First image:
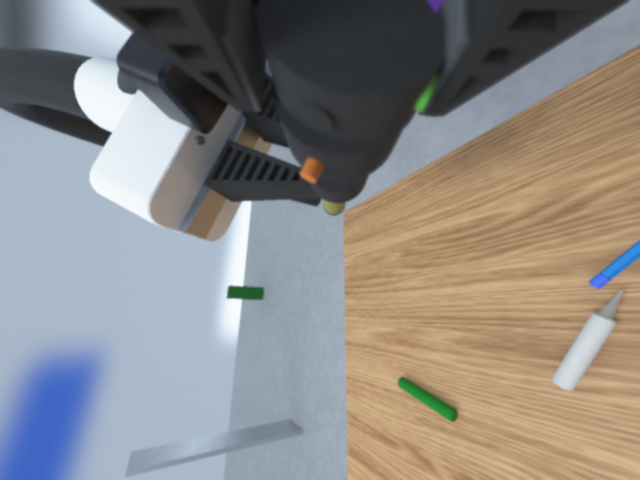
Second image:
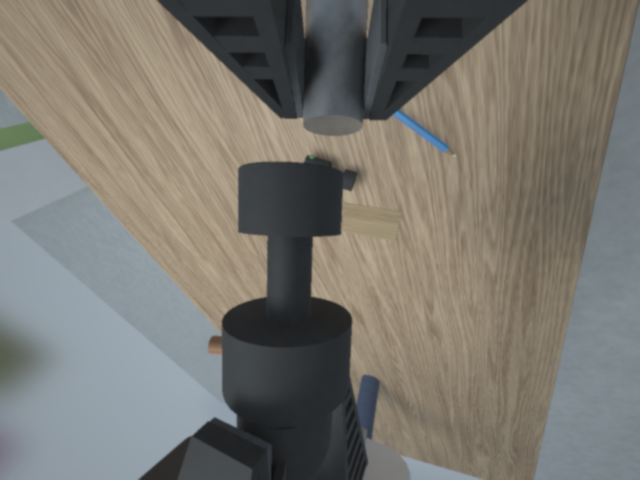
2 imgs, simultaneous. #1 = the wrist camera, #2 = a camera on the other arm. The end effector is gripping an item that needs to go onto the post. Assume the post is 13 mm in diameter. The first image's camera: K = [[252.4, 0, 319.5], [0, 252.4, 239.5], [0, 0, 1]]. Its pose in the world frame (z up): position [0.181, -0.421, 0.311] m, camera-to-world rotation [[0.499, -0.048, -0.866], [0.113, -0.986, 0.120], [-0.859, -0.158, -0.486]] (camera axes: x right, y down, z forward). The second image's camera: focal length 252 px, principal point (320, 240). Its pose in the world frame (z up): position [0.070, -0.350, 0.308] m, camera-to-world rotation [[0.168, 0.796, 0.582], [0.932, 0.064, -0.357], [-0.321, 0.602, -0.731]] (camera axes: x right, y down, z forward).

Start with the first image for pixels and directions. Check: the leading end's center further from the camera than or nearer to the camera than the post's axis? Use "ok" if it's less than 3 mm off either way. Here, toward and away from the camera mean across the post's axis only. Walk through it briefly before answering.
The first image: leading end at (337, 175), post at (336, 161)
The second image: leading end at (292, 172), post at (332, 126)
Let g be the gap along the axis, d the offset away from the first image's camera, and s the offset to the right in the first image
s ≈ 1.0 mm
In the first image it looks -5.8 mm out along the axis: 0.42 g + 0.91 d - 0.01 s = -5.8
In the second image it looks 10.2 mm out along the axis: 0.95 g - 0.12 d + 0.3 s = 10.2
Solving: g = 9.1 mm, d = -10.6 mm
Final answer: Nearer
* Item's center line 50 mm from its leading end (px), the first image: (343, 94)
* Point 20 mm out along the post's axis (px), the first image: (337, 138)
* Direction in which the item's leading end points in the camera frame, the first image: [0.04, 0.13, 0.99]
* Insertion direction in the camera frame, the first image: [0.04, 0.13, 0.99]
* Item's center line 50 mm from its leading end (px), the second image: (288, 367)
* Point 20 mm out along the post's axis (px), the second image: (329, 218)
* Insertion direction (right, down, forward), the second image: [0.03, -0.99, -0.10]
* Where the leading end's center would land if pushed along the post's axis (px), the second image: (292, 133)
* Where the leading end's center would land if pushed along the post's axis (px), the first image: (337, 182)
